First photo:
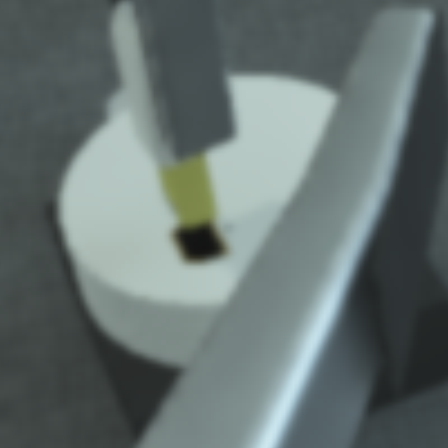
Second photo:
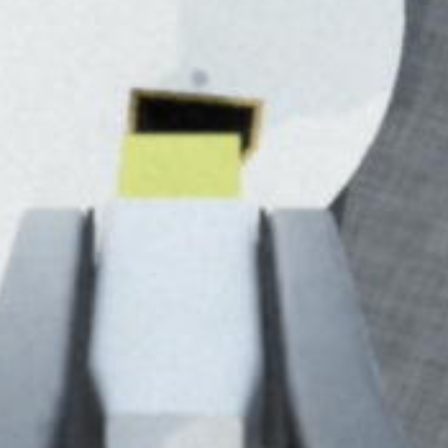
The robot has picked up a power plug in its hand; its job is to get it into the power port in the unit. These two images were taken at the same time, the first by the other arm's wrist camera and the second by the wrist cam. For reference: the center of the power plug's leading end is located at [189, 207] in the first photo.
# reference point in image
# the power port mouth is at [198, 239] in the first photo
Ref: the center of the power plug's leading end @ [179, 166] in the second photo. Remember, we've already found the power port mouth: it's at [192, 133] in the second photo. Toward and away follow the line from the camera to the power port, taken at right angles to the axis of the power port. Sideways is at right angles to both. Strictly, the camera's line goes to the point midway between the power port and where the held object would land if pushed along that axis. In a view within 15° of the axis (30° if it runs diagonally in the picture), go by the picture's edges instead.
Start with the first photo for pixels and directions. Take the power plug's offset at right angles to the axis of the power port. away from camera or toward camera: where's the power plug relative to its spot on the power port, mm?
away from camera, 1.5 mm

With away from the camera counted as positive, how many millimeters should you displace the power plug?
-1.5 mm

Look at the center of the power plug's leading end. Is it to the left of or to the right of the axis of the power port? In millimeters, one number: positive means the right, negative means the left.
-0.1

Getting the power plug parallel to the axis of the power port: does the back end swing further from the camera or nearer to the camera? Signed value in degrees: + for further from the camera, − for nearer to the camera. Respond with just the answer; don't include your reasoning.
-1

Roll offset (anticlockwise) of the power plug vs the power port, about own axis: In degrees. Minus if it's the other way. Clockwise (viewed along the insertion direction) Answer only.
+6

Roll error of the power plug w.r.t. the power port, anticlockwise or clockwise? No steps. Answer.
Anticlockwise
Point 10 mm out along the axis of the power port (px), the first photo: [189, 204]
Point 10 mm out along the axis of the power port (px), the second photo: [193, 178]
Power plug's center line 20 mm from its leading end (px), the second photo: [178, 265]
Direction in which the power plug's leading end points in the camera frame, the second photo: [0.01, -0.52, 0.85]
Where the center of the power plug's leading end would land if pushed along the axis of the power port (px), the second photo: [179, 131]
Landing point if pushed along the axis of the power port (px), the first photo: [196, 235]

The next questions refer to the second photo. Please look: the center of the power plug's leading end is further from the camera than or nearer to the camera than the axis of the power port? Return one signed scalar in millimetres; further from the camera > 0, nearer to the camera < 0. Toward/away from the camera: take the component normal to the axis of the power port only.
-0.3

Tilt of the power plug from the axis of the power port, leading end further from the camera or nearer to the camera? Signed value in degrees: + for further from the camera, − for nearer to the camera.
+1
